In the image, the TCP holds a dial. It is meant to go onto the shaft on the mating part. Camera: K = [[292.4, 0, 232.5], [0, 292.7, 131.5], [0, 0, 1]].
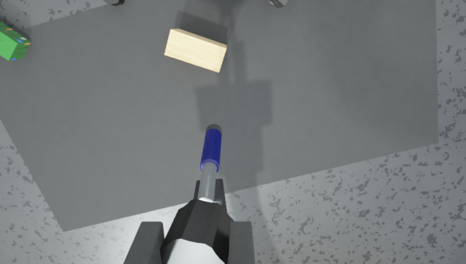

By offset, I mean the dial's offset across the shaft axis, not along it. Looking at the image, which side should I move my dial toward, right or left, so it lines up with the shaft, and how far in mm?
Left, 1.1 mm
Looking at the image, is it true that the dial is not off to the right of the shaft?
No
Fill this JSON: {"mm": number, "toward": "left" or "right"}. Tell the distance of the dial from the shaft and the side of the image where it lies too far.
{"mm": 1.1, "toward": "right"}
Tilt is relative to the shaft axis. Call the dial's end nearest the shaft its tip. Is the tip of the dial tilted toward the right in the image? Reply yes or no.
yes
